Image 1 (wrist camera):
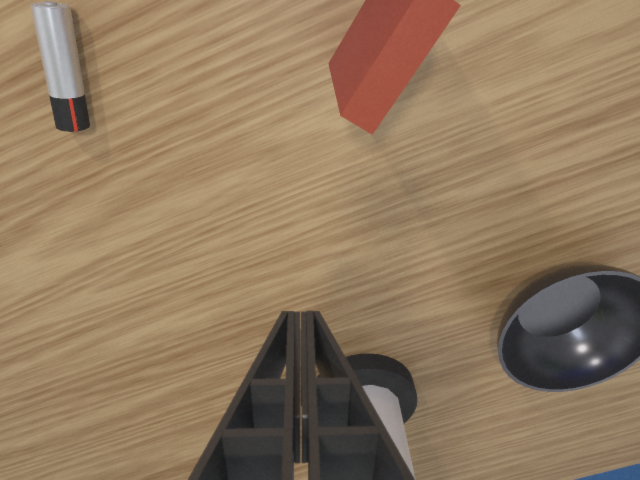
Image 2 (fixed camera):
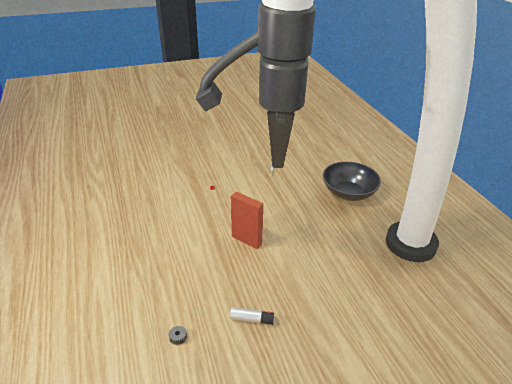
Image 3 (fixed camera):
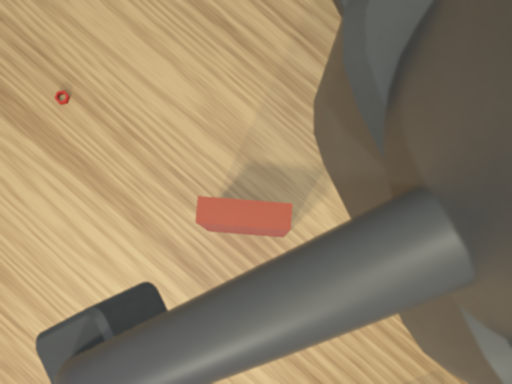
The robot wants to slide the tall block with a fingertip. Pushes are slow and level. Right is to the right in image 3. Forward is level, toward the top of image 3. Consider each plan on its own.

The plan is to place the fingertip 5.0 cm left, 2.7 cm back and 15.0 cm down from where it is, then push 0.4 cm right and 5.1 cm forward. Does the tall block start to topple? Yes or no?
Yes

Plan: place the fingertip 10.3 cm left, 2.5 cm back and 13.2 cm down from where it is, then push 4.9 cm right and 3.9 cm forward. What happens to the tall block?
It starts to tip over.

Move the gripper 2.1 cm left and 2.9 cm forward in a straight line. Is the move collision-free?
Yes.

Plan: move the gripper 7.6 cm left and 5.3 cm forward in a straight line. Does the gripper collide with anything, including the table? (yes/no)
no
